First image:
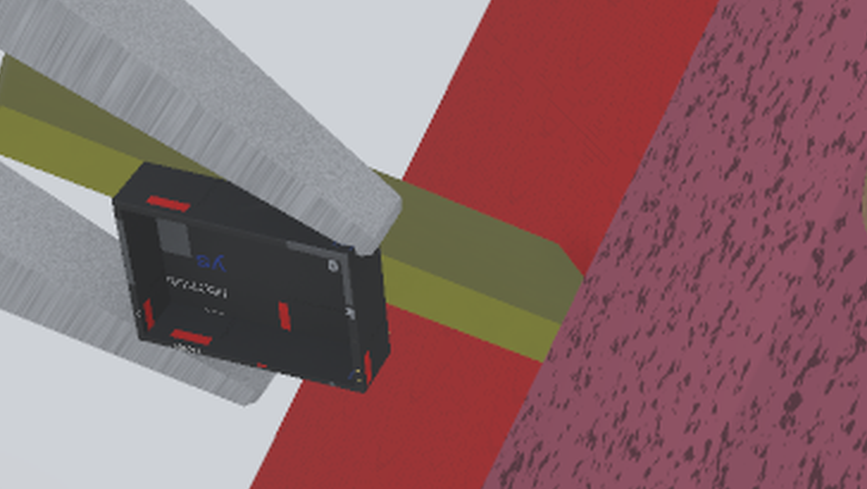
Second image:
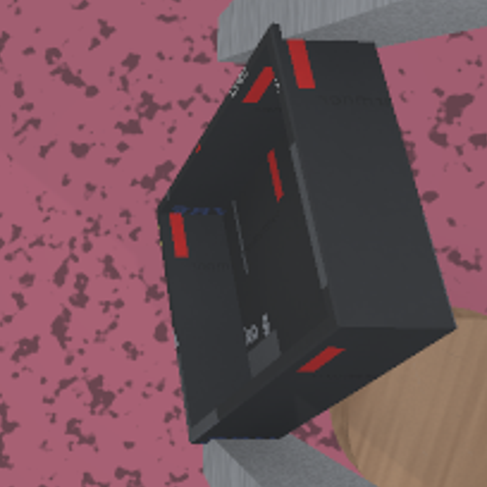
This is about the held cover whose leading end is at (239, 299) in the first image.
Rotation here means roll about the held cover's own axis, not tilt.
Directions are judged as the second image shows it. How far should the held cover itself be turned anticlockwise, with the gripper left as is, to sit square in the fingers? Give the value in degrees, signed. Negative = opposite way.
-30.2
